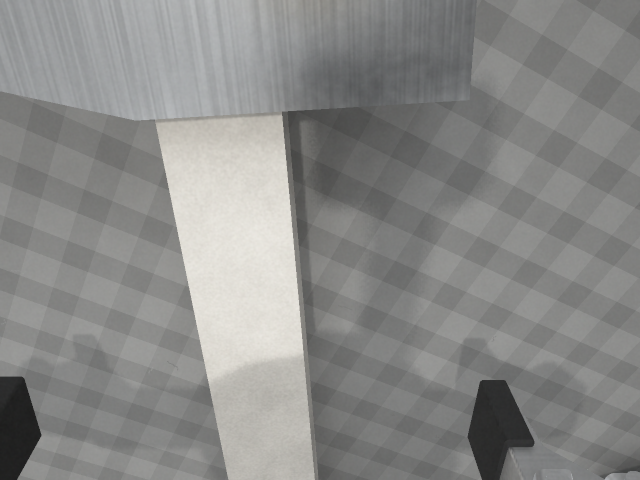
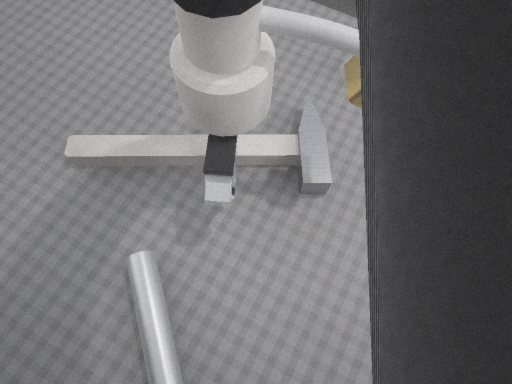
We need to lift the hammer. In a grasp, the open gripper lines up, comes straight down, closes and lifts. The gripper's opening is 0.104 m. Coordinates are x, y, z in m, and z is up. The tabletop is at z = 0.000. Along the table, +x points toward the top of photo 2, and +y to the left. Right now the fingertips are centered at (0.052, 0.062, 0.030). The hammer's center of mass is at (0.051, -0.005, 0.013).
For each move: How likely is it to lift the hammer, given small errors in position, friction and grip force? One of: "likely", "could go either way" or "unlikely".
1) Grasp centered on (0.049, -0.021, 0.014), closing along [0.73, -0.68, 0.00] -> likely
